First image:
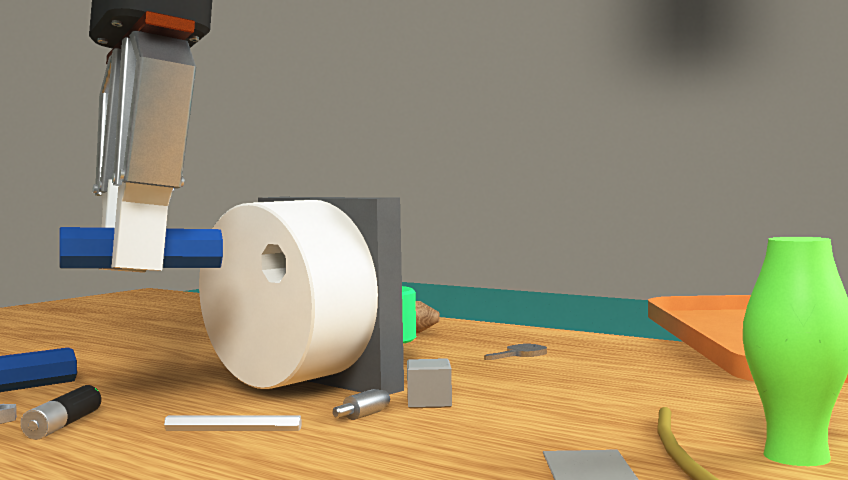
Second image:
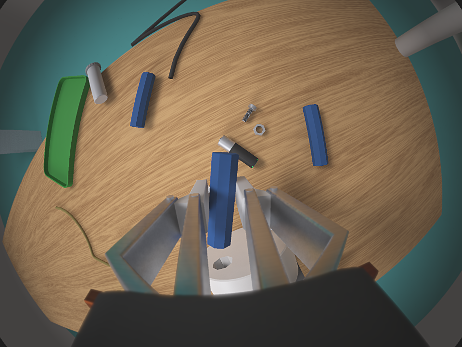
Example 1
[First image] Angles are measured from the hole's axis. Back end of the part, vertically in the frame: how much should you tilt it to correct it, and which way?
6°, down
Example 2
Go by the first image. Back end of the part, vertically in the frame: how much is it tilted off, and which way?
6°, up
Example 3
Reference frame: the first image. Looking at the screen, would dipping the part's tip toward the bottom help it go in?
No
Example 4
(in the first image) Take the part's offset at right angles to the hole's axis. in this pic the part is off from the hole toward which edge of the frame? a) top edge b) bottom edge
a
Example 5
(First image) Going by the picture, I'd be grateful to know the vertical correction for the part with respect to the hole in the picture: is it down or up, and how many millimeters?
Down, 10.1 mm
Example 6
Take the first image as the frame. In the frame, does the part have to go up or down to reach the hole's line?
It has to go down in the frame.
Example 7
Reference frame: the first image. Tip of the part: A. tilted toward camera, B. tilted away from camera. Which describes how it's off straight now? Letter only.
A
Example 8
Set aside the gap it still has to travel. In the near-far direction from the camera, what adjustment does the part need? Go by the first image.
Move it nearer the camera.
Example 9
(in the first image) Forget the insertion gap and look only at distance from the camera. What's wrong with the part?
Too far from the camera.
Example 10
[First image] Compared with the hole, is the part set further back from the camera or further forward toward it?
Further back
